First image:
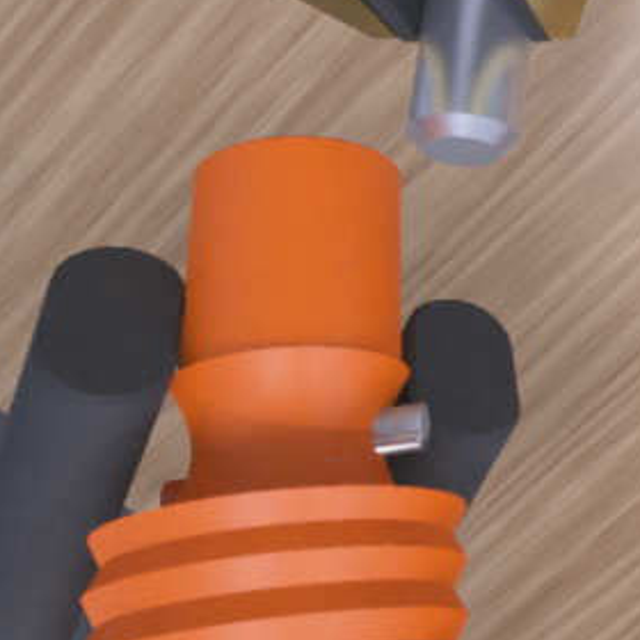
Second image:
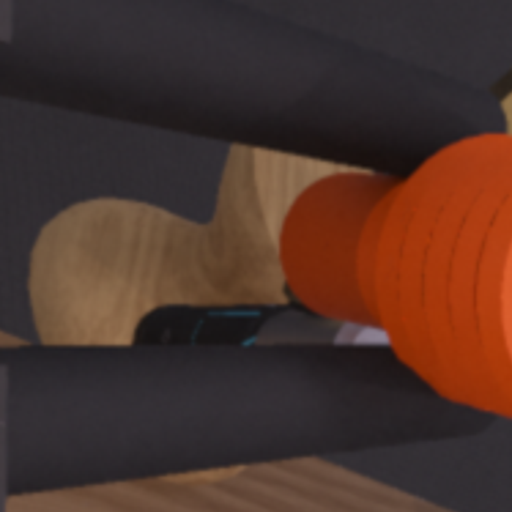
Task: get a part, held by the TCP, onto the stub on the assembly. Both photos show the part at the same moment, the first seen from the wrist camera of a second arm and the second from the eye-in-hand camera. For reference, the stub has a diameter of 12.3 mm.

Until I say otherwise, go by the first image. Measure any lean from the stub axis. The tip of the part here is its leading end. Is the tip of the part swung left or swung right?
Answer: It's swung left.
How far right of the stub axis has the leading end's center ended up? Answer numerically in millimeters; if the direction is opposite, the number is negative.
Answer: -15.9
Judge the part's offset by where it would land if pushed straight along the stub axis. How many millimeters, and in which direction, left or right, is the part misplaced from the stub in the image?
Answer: 15.9 mm, left
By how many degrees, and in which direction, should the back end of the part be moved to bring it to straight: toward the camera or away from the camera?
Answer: 4°, away from the camera
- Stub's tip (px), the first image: (461, 152)
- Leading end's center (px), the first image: (300, 176)
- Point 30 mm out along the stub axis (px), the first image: (424, 434)
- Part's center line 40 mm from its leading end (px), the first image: (284, 580)
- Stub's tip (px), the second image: (380, 354)
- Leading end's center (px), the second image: (350, 246)
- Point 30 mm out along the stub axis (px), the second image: (485, 360)
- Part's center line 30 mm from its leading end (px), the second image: (475, 267)
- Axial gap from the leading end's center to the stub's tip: 4.0 mm
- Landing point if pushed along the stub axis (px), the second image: (338, 247)
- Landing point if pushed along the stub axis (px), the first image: (306, 141)
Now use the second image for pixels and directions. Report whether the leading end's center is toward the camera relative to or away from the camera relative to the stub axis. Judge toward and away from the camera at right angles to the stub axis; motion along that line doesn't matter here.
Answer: Toward
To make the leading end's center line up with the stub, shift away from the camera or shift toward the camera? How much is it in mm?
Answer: Away, 5.8 mm
